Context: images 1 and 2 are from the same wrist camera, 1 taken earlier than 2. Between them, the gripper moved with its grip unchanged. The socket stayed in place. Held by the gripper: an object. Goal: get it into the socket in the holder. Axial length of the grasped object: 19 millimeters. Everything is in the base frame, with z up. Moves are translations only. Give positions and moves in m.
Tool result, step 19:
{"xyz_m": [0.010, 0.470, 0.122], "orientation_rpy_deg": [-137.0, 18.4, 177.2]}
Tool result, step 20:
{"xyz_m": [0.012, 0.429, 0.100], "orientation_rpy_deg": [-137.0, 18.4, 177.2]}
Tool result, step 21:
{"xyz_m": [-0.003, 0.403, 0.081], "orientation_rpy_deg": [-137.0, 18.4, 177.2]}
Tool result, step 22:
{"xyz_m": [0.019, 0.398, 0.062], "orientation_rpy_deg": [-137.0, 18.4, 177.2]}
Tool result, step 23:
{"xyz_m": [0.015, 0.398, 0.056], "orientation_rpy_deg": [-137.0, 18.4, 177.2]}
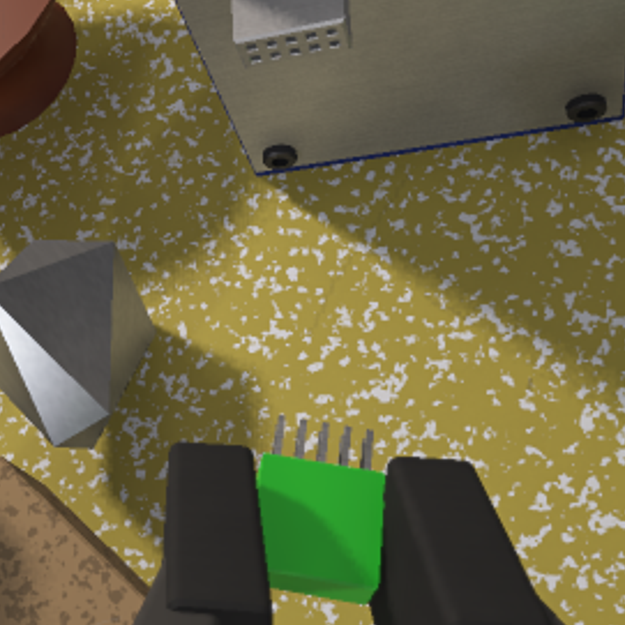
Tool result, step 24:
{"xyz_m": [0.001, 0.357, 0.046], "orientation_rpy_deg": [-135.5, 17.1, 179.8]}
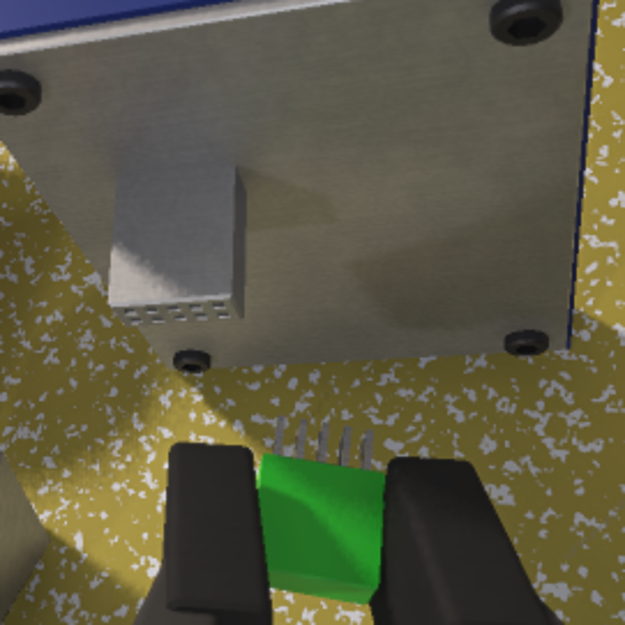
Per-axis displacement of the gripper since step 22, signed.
[-0.018, -0.041, -0.016]
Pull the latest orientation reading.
[-135.5, 17.1, 179.8]
